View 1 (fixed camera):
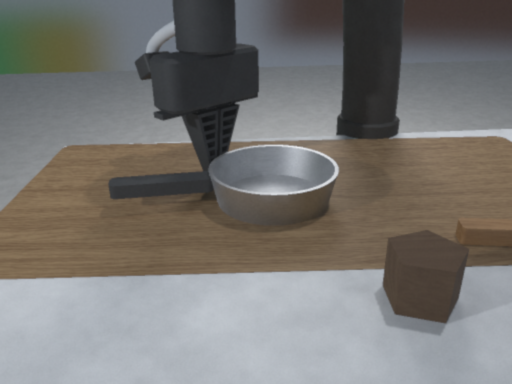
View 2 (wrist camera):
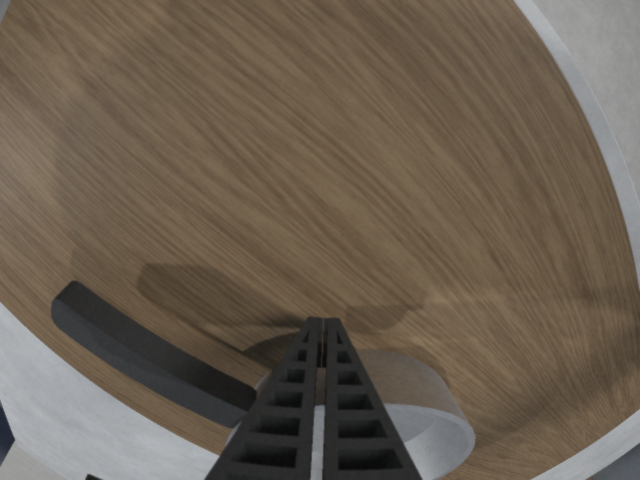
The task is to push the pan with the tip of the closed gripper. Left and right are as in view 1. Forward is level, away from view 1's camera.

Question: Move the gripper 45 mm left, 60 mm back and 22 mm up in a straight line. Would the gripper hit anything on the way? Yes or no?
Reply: Yes
